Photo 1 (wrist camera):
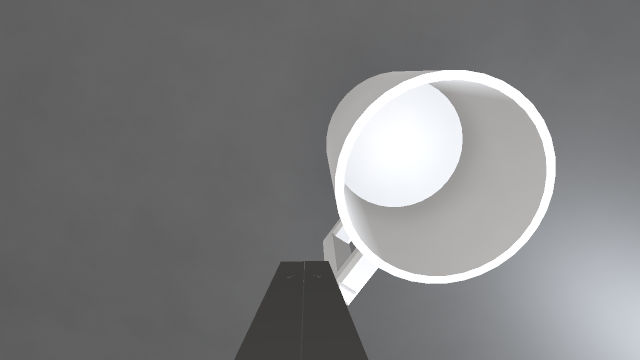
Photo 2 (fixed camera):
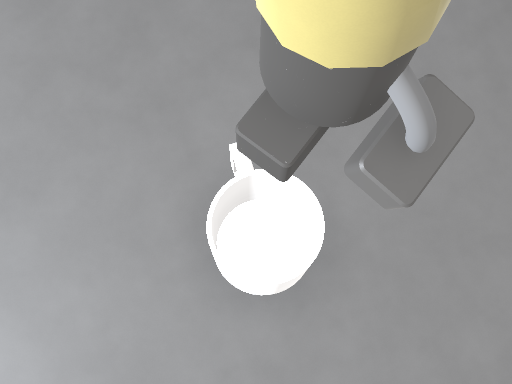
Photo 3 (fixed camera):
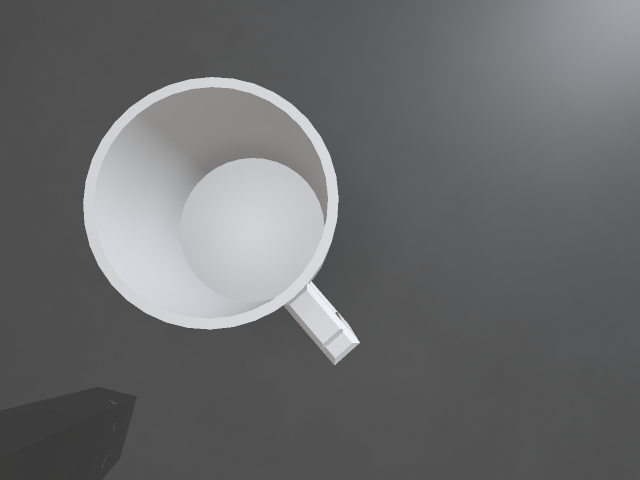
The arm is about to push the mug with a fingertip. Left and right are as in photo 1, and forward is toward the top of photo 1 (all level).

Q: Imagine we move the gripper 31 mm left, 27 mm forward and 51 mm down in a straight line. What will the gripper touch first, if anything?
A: Nothing
